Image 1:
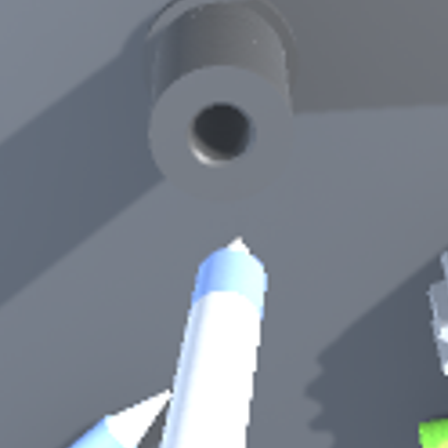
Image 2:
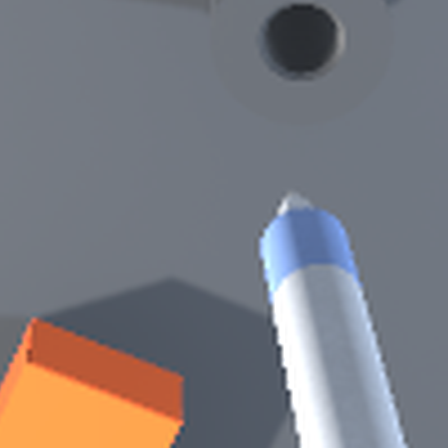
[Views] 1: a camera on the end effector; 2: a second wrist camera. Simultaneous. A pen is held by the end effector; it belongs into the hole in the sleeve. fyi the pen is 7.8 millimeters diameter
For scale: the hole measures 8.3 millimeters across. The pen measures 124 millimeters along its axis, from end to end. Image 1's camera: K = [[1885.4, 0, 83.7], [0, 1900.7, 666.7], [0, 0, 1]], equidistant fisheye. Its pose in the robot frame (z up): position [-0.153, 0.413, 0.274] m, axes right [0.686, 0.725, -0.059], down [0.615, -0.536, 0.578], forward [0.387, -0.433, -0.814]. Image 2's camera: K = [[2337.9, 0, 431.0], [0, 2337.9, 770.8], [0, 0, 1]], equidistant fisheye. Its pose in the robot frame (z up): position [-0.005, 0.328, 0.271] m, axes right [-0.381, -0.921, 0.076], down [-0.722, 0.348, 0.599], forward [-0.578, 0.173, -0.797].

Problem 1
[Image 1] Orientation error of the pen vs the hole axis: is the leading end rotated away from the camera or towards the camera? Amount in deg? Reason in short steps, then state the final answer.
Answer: If it were straight, the pen would be seen about 23° from end-on
It's seen about 23° from end-on
Its rear end leans 23 - 23 = 0°
Final answer: 0 degrees

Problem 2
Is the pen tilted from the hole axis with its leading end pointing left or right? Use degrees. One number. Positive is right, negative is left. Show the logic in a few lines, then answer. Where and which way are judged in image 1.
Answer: Leading end at [238, 242]
30 mm back along its center line: [219, 350]
If it were straight, that would be at [242, 352]
The difference has a component of 22.7 px left
At about 9.53 px/mm, that's 22.7 / 9.53 = 2.4 mm
Its rear end leans asin(2.4 / 30) = 5° that way, so its leading end points right
Final answer: 5

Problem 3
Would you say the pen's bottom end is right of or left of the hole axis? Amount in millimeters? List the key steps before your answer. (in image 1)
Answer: Leading end at [238, 242], hole at [221, 134]
Gap along the axis ≈ 42.8 mm
Pushed straight in, it lands at [233, 124]
Its miss has a component of 12.7 px right
Scale that way ≈ 7.17 px/mm
Offset = 12.7 / 7.17 = 1.8 mm
Final answer: 1.8 mm right

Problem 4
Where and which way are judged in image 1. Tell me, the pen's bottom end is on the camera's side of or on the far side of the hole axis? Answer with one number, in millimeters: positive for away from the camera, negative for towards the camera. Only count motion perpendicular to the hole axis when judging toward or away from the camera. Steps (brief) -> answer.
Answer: Image 1: leading end at [238, 242], hole at [221, 134]
Image 2: leading end at [291, 194], hole at [301, 40]
Let g be the gap along the axis, d the offset away from image 1's camera, and s the offset to the right in image 1
s ≈ 1.8 mm
In image 1 it looks 12.8 mm out along the axis: 0.33 g + 0.94 d - 0.01 s = 12.8
In image 2 it looks 14.6 mm out along the axis: 0.33 g - 0.88 d - 0.33 s = 14.6
Solving: g = 42.6 mm, d = -1.3 mm
Final answer: -1.3

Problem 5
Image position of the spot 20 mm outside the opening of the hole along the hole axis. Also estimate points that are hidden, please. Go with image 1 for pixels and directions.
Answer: [222, 185]

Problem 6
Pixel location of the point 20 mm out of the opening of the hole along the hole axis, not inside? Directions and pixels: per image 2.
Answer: [307, 102]

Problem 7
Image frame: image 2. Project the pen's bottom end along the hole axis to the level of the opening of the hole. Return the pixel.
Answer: [282, 48]
